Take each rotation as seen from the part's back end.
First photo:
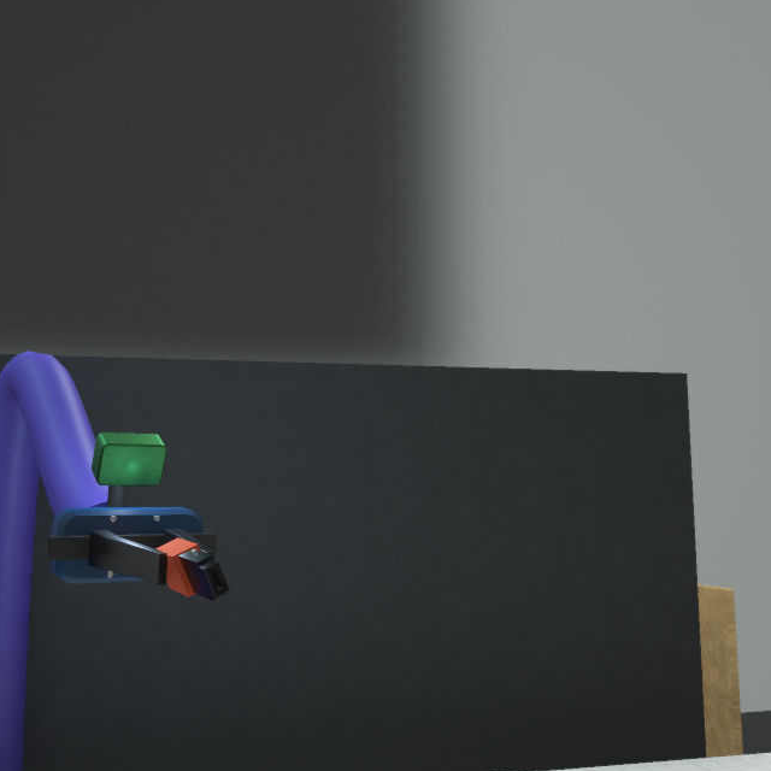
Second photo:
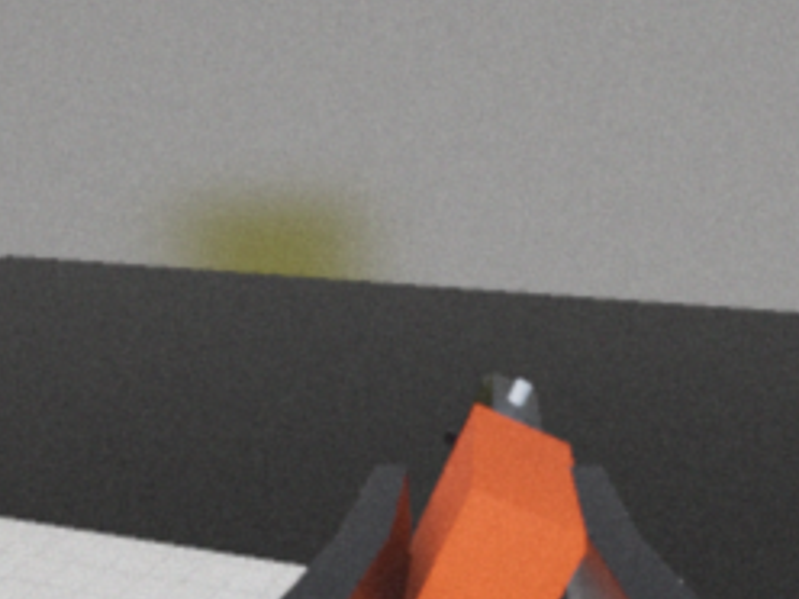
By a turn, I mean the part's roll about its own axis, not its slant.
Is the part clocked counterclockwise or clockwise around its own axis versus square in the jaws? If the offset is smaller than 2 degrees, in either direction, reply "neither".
clockwise

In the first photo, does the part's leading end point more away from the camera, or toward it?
toward

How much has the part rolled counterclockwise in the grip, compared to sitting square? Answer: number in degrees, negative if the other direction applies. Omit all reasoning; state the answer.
-25
